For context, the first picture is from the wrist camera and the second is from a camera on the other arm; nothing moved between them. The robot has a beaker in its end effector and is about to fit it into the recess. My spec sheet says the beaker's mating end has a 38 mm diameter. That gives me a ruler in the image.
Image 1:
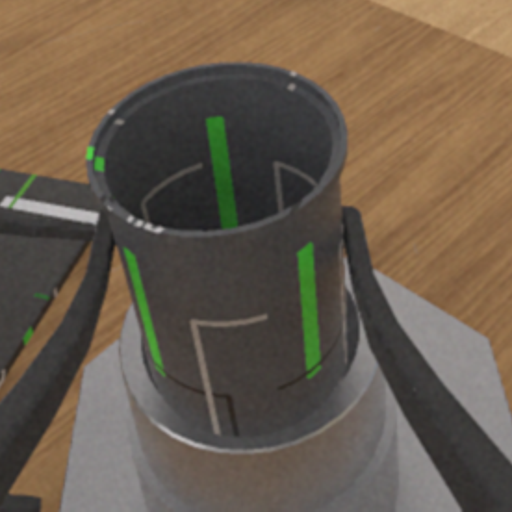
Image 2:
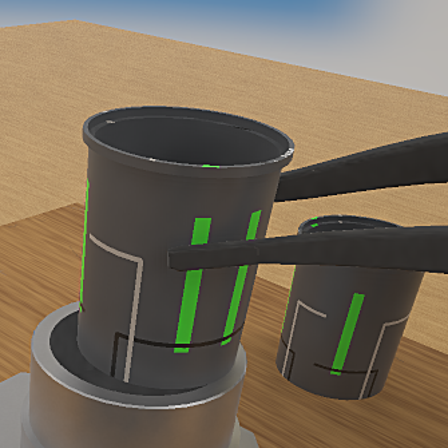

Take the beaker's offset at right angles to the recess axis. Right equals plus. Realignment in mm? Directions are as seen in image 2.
-4.1 mm
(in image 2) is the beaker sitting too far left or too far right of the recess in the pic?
too far right
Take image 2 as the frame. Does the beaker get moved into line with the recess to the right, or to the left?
left
